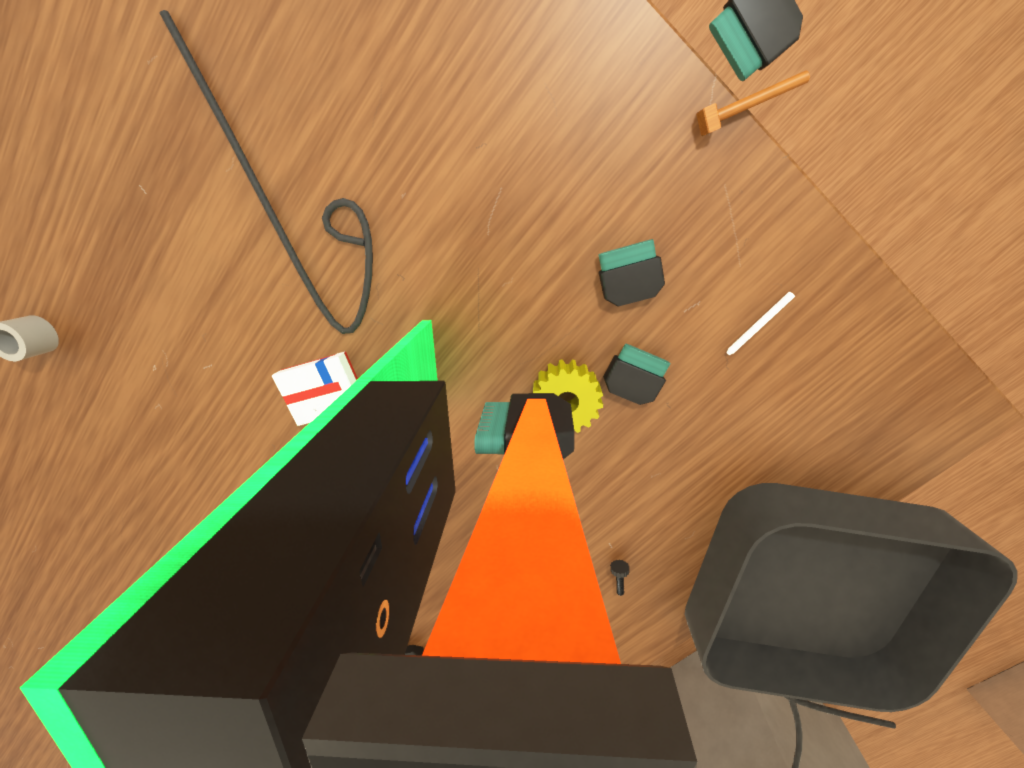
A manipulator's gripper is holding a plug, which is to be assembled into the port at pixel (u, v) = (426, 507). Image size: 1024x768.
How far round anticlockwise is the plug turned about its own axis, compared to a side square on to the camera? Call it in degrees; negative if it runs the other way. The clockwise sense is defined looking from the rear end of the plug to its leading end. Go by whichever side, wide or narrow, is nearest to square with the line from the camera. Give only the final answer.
27
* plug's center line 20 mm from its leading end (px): (538, 426)
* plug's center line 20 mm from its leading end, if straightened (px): (538, 426)
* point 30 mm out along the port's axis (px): (514, 509)
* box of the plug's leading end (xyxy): [473, 399, 486, 457]
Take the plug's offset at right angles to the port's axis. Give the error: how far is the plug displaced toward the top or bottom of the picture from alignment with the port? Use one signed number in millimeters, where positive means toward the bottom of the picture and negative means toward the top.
-27.7 mm
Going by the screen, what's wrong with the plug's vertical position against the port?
It's high
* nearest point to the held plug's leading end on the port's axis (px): (478, 508)
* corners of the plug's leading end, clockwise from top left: (485, 399), (486, 415), (475, 457), (473, 439)
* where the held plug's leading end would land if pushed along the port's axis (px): (430, 425)
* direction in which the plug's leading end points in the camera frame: [-1.00, 0.00, 0.07]
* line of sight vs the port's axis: 75 degrees
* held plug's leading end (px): (481, 426)
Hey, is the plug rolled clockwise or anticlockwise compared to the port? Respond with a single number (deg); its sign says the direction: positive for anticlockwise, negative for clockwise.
0
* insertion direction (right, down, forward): [-1.00, 0.00, 0.07]
